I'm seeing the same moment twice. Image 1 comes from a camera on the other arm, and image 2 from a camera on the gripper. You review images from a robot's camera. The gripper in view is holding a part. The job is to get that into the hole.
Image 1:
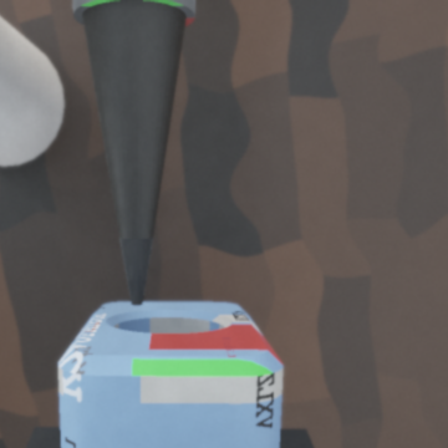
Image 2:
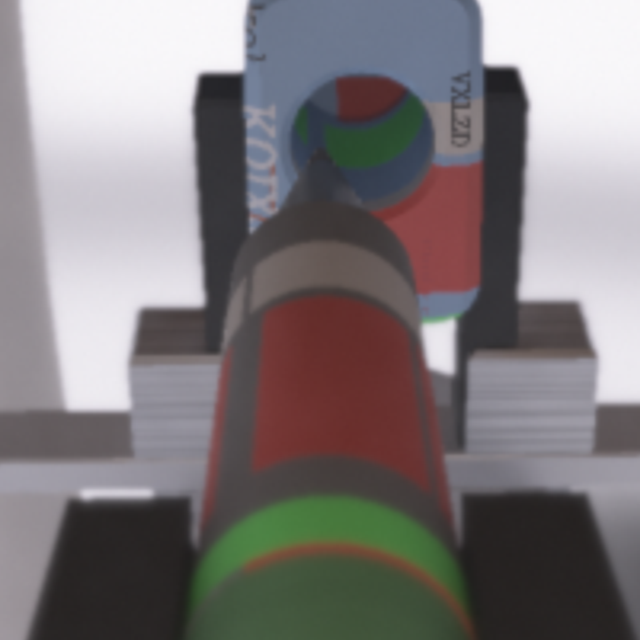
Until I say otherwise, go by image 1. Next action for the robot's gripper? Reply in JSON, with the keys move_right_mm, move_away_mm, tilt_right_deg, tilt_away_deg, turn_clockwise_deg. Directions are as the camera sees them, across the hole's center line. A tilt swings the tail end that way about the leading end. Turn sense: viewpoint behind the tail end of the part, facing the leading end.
{"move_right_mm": 4.8, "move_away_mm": -0.1, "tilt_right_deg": 0, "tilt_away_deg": 0, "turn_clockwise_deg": 0}
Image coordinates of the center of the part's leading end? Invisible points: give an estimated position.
(136, 304)
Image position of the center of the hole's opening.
(169, 320)
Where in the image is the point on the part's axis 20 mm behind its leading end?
(135, 165)
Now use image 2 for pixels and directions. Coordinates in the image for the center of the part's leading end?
(320, 154)
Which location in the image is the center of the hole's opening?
(362, 146)
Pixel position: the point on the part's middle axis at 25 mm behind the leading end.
(322, 231)
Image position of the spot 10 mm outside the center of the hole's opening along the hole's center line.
(365, 174)
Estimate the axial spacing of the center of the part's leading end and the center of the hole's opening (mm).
2.4
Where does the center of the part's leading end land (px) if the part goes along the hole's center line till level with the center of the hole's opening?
(320, 147)
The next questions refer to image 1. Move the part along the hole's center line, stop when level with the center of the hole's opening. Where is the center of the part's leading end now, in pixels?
(137, 320)
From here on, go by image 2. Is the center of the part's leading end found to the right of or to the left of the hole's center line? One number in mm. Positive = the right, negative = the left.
-4.8
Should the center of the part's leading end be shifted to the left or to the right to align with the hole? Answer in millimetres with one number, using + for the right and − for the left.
4.8
